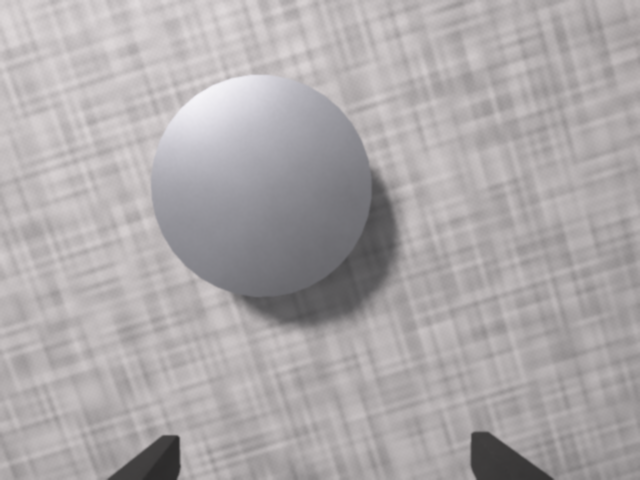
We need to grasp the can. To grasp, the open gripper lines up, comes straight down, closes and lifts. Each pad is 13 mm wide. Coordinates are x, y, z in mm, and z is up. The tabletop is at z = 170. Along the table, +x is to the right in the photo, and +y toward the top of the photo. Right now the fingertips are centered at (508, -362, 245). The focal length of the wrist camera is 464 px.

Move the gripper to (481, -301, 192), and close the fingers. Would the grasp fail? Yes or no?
No
